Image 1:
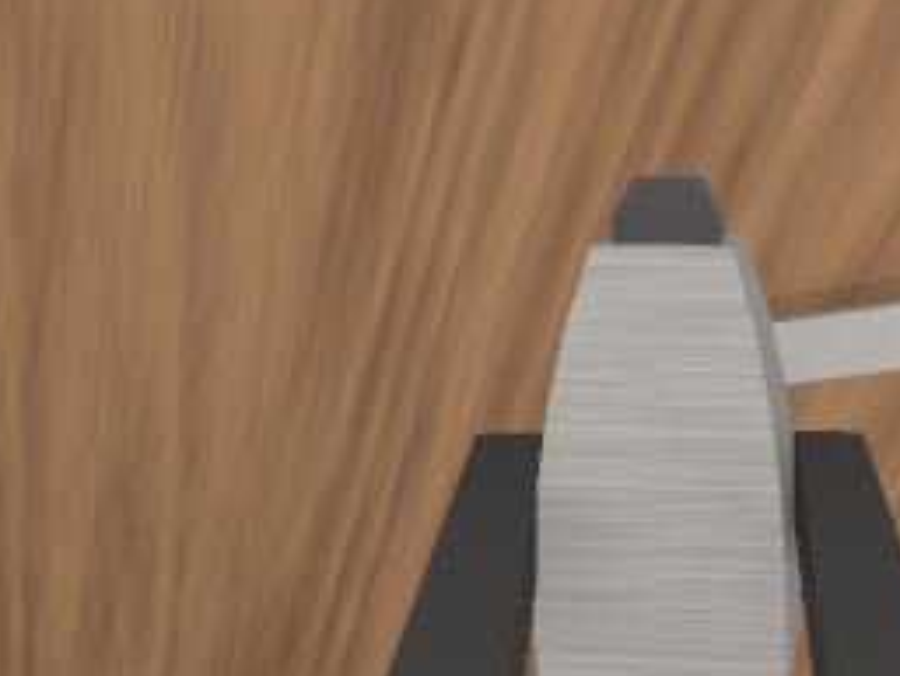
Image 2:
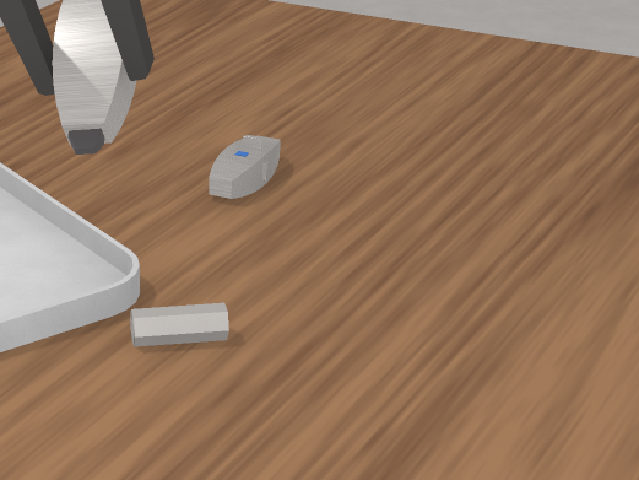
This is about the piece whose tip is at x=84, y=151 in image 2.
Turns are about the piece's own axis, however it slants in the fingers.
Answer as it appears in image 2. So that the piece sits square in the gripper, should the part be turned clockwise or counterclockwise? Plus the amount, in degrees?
Counterclockwise, 8.8°

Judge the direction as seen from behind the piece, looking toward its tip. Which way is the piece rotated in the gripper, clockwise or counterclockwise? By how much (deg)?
Counterclockwise, 8.8°

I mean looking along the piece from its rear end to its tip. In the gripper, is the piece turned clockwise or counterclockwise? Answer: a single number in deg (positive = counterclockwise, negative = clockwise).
8.8
